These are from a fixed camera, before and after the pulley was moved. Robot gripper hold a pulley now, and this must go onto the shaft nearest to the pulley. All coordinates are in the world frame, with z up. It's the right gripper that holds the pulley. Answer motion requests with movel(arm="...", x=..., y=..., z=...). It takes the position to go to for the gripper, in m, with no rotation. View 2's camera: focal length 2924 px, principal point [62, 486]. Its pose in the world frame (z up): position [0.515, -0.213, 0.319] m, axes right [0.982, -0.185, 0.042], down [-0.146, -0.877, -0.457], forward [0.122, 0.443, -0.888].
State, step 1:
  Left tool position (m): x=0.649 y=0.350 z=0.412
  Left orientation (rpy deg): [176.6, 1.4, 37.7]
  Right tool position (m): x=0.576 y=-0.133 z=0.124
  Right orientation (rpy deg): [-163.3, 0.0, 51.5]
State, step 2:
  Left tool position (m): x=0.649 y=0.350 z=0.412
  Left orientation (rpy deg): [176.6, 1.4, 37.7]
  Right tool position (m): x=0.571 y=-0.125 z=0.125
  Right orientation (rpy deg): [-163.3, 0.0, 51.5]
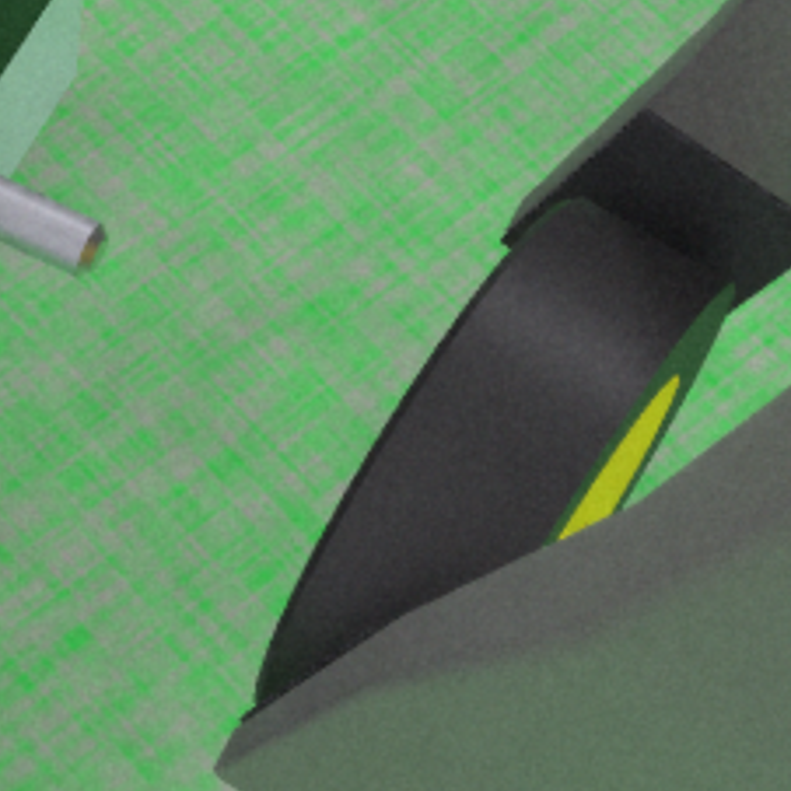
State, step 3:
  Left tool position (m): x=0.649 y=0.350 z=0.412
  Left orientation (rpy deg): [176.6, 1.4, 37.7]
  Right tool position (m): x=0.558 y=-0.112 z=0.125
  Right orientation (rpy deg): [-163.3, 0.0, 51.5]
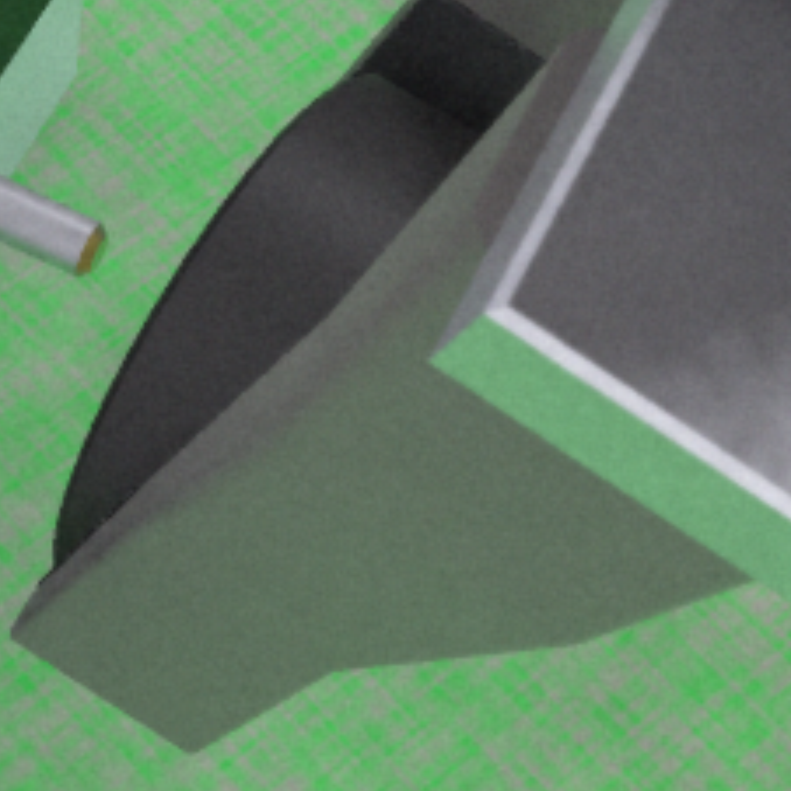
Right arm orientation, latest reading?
[-163.3, 0.0, 51.5]
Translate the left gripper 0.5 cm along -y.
movel(arm="left", x=0.649, y=0.345, z=0.412)
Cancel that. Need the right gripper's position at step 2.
x=0.571 y=-0.125 z=0.125
